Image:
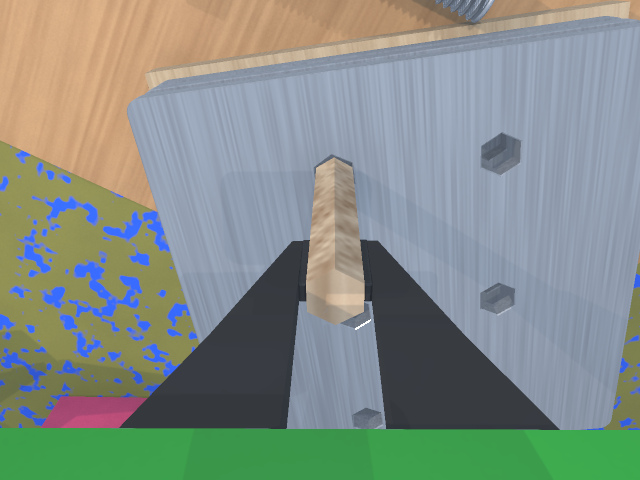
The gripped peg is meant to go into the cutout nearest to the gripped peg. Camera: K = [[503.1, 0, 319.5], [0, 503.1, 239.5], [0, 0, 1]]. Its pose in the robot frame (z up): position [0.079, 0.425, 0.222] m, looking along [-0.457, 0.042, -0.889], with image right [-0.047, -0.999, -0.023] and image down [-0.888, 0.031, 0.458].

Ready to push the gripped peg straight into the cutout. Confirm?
No. Roll the gripped peg 7 deg anticlockwise, as seen from its back end. Then slide it straight in.
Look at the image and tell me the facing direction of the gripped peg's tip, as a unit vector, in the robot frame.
[0.00, 0.00, -1.00]
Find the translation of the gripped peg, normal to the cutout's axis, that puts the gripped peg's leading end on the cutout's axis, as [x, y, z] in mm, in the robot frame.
[-0.1, 0.0, 0.0]
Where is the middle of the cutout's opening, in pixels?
[334, 175]
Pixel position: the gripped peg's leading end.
[334, 177]
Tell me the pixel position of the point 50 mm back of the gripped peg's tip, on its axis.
[334, 242]
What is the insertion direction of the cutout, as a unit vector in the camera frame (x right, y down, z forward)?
[0.02, -0.46, 0.89]
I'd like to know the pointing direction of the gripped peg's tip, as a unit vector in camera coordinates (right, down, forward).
[0.02, -0.46, 0.89]
